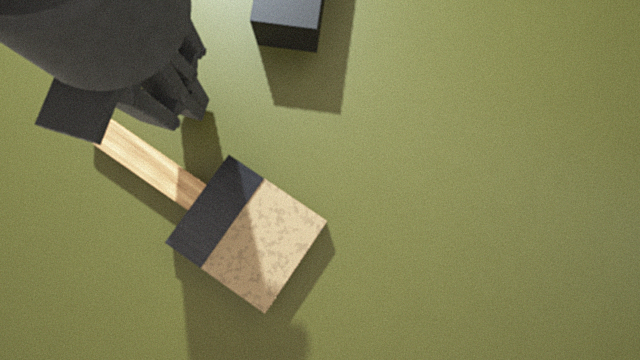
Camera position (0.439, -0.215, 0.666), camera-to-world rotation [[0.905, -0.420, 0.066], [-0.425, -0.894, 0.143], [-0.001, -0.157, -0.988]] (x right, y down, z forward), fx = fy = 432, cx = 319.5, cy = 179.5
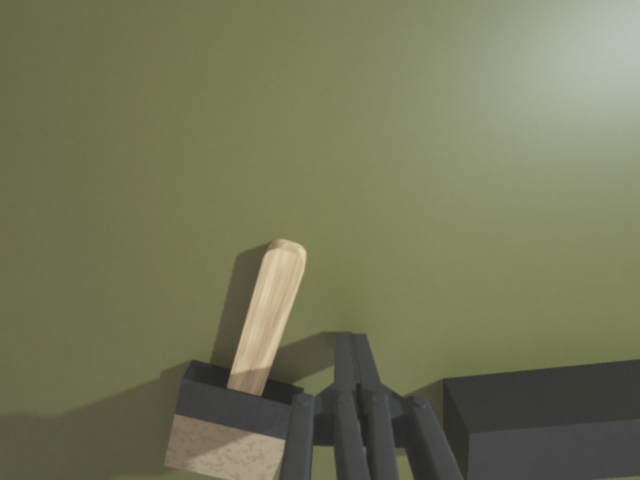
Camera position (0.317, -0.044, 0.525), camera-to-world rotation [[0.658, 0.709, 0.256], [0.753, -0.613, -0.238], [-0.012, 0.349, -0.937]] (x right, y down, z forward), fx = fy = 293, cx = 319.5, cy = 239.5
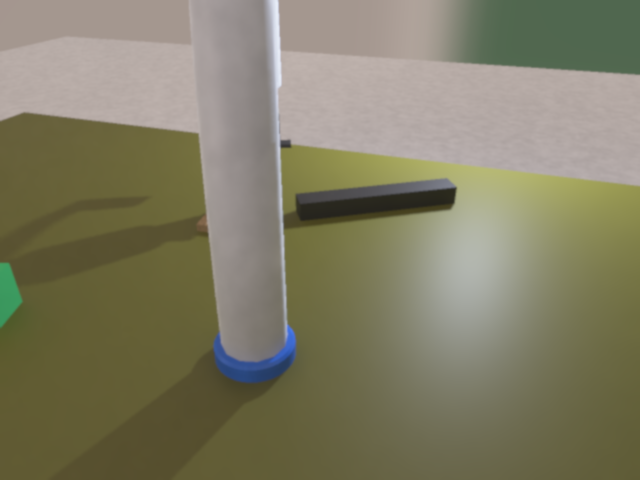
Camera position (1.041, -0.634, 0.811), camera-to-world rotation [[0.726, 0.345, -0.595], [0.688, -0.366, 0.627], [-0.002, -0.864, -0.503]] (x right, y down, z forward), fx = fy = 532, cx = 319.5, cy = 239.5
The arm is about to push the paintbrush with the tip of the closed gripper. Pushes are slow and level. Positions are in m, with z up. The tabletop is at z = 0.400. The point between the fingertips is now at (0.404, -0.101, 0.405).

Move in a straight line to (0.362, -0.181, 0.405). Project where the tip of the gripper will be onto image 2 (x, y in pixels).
(184, 377)

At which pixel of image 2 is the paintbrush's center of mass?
(241, 397)

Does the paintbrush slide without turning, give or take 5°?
No

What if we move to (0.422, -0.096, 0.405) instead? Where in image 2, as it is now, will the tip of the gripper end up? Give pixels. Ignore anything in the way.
(378, 363)

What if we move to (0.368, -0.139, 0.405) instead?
(247, 343)
